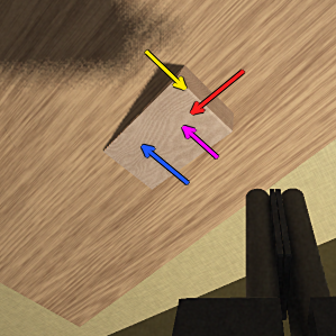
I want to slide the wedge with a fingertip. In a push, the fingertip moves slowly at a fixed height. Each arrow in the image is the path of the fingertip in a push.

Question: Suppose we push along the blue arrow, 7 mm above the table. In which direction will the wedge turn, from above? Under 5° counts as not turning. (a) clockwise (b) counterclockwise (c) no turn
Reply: a
